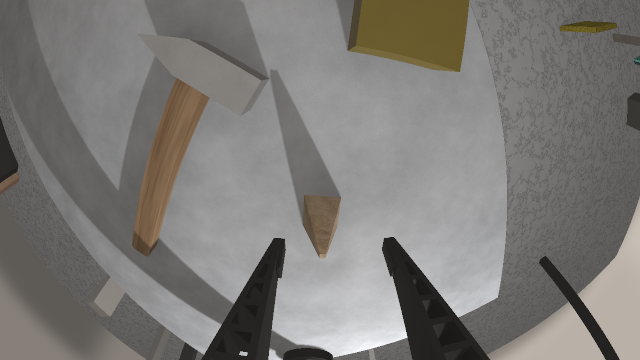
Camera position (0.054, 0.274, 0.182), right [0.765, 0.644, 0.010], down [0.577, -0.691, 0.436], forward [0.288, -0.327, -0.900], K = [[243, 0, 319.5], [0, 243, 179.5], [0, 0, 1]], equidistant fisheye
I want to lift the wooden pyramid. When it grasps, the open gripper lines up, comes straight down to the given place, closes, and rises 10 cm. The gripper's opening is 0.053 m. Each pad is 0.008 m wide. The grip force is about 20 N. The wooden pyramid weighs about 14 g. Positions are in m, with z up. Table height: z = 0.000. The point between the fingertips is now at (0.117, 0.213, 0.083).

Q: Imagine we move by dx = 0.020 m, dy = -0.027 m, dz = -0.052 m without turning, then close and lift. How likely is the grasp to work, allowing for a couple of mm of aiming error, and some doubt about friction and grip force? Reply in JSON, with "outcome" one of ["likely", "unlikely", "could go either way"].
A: {"outcome": "likely"}

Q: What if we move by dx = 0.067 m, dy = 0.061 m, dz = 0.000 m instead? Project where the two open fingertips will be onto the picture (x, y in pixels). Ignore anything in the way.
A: (443, 233) and (506, 227)

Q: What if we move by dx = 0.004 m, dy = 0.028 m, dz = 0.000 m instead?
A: (325, 215) and (425, 213)

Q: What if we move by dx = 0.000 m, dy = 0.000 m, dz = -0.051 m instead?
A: (293, 197) and (367, 197)

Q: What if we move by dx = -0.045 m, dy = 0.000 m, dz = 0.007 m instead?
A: (207, 203) and (319, 206)
